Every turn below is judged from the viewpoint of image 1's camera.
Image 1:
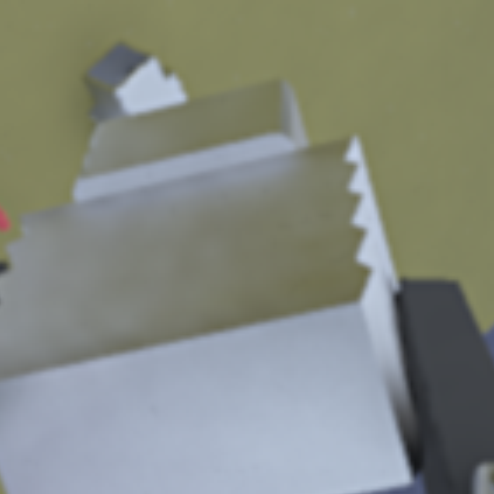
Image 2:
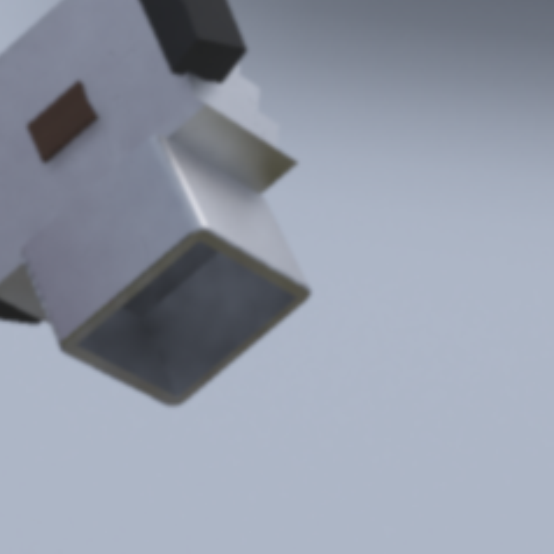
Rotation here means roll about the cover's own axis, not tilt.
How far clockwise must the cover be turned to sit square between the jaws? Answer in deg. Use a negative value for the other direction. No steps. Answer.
18.2

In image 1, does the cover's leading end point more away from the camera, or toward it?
Away
